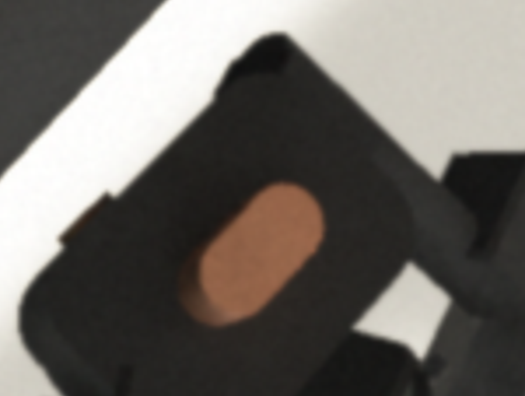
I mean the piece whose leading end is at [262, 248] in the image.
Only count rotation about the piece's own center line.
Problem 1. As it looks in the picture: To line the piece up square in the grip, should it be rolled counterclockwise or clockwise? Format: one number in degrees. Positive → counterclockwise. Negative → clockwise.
15
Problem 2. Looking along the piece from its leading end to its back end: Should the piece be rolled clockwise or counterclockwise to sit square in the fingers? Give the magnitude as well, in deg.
counterclockwise, 15°
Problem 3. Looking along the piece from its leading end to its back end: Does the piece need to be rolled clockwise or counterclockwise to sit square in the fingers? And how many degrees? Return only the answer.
counterclockwise, 15°
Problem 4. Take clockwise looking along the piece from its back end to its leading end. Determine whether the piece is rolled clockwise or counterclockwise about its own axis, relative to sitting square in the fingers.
counterclockwise
